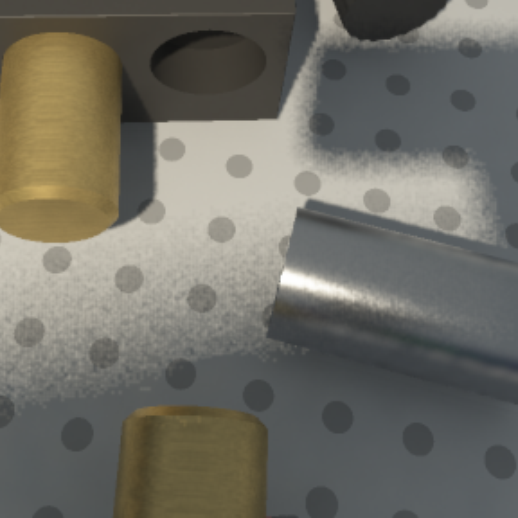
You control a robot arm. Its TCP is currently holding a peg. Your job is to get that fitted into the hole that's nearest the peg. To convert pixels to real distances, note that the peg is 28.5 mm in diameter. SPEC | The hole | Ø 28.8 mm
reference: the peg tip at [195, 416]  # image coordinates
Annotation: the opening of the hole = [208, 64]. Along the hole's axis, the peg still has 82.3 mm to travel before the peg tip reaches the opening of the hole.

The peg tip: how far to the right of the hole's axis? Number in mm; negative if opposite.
-5.2
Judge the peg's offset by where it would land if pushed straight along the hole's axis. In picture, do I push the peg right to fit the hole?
Yes
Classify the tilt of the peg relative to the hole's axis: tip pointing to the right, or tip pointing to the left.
Right
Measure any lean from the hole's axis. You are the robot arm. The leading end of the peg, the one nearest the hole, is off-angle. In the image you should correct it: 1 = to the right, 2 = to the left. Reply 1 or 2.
2
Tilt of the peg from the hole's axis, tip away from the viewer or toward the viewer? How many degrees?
3° toward
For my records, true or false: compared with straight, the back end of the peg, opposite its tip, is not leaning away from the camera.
False
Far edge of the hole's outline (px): [208, 94]
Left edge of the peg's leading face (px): [133, 413]
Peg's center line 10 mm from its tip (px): [192, 471]
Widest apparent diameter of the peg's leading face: 125 px
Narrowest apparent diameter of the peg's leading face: 20 px
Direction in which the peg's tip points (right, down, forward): [0.04, -0.87, 0.49]
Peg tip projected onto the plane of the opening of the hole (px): [187, 65]
